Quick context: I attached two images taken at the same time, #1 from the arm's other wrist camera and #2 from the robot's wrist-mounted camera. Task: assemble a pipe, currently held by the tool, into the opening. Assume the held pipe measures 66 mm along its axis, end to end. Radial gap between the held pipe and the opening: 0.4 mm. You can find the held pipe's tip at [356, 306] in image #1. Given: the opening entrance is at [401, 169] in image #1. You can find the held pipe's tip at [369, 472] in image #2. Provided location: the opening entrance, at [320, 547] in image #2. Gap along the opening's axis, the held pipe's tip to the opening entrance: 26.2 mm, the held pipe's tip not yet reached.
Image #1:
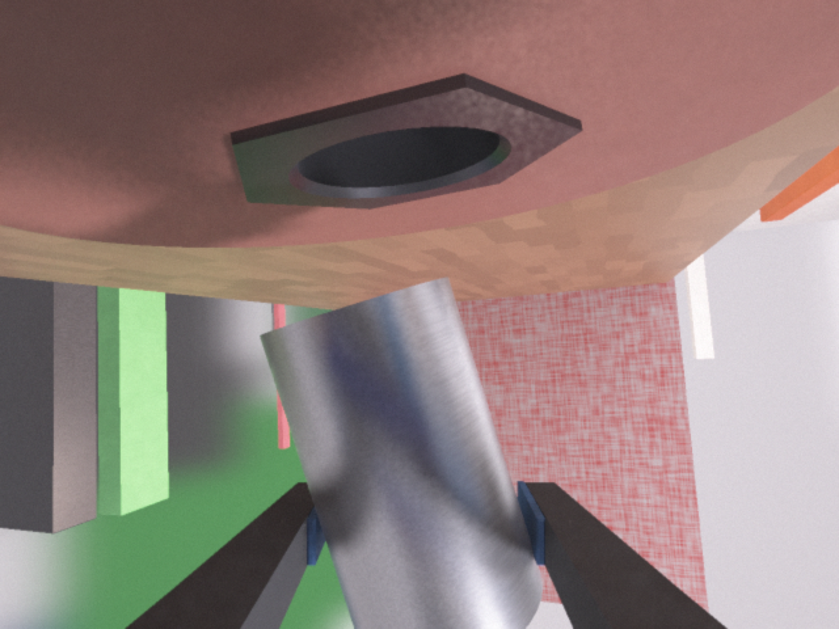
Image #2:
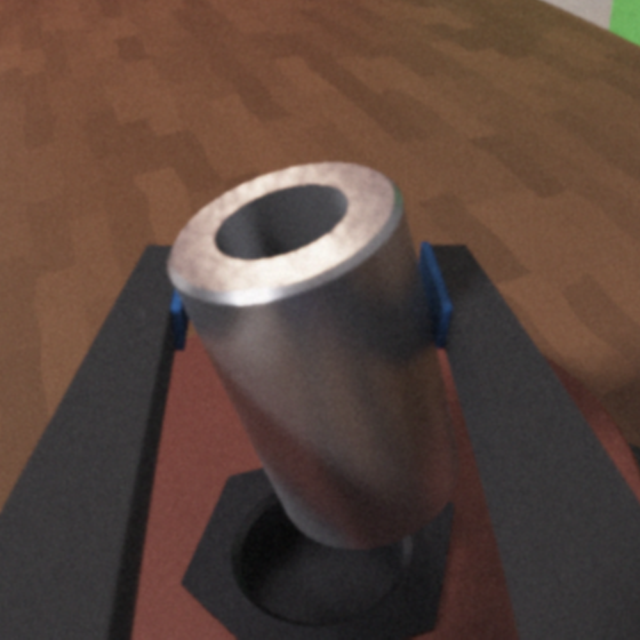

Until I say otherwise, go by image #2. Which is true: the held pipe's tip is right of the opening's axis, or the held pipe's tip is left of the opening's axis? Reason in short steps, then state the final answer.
Tip at [369, 472], opening at [320, 547]
Gap along the axis ≈ 26.2 mm
Pushed straight in, it lands at [374, 535]
Its miss has a component of 54.8 px right
Scale that way ≈ 4.07 px/mm
Offset = 54.8 / 4.07 = 13.5 mm
Final answer: Right

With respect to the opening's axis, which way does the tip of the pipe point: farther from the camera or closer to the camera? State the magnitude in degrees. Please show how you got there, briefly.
If it were straight, the pipe would be seen about 38° from end-on
It's seen about 40° from end-on
Its back end leans 40 - 38 = 2° farther from the camera, so its tip points closer to the camera
Final answer: 2° closer

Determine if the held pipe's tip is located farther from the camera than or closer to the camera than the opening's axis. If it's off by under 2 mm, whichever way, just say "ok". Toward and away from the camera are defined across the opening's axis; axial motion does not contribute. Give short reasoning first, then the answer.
Image #2: tip at [369, 472], opening at [320, 547]
Image #1: tip at [356, 306], opening at [401, 169]
Let g be the gap along the axis, d the offset away from image #2's camera, and s the offset to the right in image #2
s ≈ 13.5 mm
In image #2 it looks 14.3 mm out along the axis: 0.54 g + 0.84 d - 0.06 s = 14.3
In image #1 it looks 25.7 mm out along the axis: 0.96 g + 0.27 d + 0.01 s = 25.7
Solving: g = 26.3 mm, d = 1.1 mm
Final answer: ok

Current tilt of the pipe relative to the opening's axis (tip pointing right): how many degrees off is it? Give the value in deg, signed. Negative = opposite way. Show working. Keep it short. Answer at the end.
Tip at [369, 472]
50 mm back along its center line: [308, 298]
If it were straight, that would be at [352, 292]
The difference has a component of 45.1 px left
At about 5.77 px/mm, that's 45.1 / 5.77 = 7.8 mm
Its back end leans asin(7.8 / 50) = 9° that way, so its tip points right
Final answer: 9

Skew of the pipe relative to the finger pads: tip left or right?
Right
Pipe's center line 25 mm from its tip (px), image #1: [392, 419]
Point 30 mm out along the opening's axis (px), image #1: [422, 315]
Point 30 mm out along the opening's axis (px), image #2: [307, 475]
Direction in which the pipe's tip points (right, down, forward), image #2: [0.30, 0.84, 0.45]
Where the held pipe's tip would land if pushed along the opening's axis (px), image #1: [337, 181]
